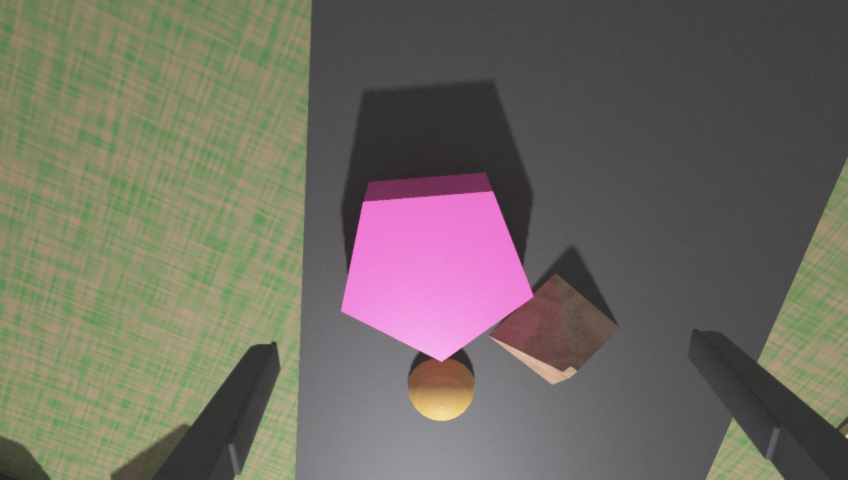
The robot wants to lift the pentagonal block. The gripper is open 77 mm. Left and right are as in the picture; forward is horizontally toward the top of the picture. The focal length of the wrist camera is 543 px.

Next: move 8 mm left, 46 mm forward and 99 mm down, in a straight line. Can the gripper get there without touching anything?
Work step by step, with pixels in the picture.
Path of the gripper's tip: (483, 348) to (430, 47)
Height above the table: 114 mm to 15 mm
Nothing is in the way.
Answer: Yes.
